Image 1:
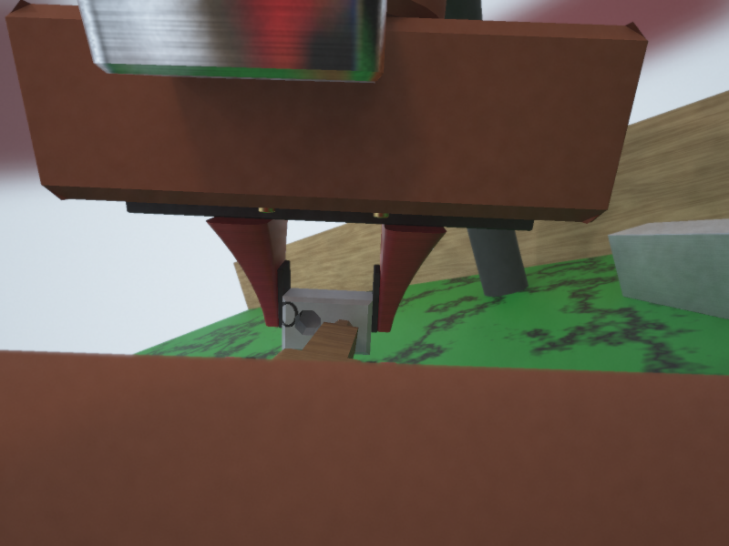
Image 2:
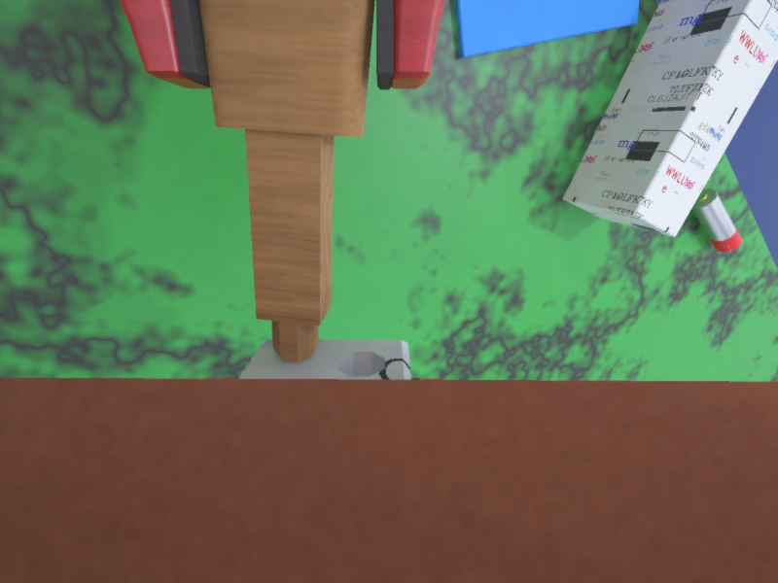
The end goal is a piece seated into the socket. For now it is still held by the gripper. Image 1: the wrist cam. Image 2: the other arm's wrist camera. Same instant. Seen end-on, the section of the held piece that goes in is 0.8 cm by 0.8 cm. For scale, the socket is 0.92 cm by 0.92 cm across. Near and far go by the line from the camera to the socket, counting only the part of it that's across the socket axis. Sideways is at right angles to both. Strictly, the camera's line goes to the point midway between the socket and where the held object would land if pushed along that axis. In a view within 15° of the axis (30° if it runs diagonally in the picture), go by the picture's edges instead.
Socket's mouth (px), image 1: x=307, y=322
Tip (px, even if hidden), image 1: x=343, y=330
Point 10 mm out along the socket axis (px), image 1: x=302, y=331
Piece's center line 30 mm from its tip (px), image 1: x=328, y=359
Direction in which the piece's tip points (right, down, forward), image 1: [0.09, -0.08, 0.99]
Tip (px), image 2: x=296, y=352
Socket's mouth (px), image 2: x=361, y=363
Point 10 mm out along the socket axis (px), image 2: x=360, y=315
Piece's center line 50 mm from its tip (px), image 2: x=290, y=61
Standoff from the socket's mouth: 1.5 mm
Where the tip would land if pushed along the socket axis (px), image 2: x=296, y=359
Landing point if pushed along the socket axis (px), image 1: x=343, y=328

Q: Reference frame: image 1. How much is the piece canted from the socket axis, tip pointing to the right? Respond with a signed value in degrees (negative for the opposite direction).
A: 5

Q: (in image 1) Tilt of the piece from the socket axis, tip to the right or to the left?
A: Right

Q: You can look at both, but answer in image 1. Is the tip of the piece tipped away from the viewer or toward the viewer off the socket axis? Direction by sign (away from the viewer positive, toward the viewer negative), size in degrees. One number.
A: 2

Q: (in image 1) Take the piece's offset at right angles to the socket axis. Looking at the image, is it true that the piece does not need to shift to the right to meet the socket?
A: Yes

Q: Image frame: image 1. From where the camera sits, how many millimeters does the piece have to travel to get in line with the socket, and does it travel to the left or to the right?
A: 12.6 mm, to the left
